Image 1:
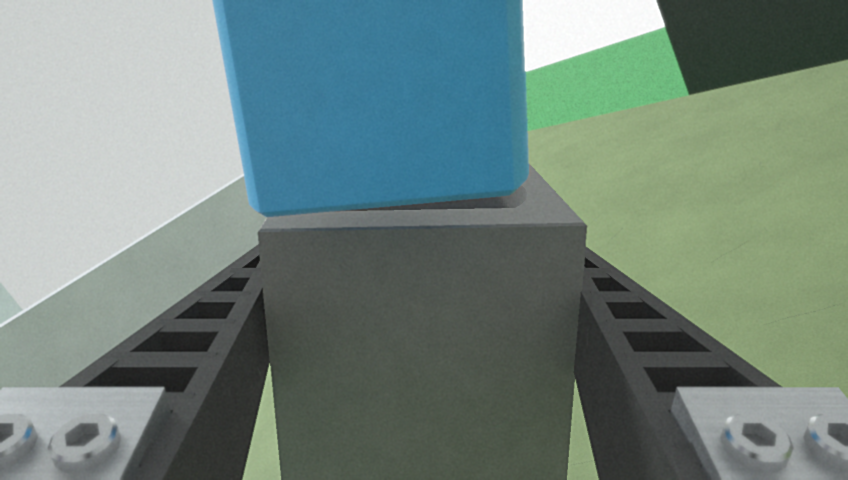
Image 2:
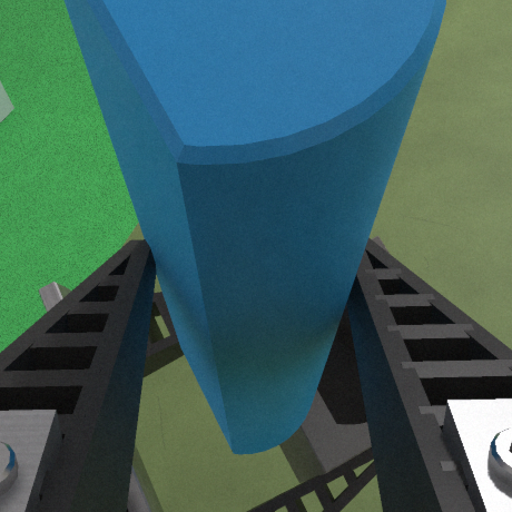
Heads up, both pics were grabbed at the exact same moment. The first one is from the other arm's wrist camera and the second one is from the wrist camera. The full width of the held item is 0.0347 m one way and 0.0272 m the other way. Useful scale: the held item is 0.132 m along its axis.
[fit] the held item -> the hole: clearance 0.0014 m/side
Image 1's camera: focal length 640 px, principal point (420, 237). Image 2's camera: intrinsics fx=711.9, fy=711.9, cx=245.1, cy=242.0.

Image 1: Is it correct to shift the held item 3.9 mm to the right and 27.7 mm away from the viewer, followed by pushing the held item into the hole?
No. Tilt the held item's tail end 5° to the right, pivoting on its tip. Then make that move, and guide it straight in.
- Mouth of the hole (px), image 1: (416, 191)
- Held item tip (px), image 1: (389, 186)
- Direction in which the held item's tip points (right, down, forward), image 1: [0.09, 0.94, 0.33]
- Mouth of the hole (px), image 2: (344, 350)
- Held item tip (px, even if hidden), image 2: (243, 381)
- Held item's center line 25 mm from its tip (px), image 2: (241, 353)
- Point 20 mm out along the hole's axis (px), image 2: (357, 332)
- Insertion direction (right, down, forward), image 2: [-0.02, 0.35, 0.94]
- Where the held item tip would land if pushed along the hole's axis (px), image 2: (242, 386)
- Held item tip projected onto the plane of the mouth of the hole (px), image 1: (391, 245)
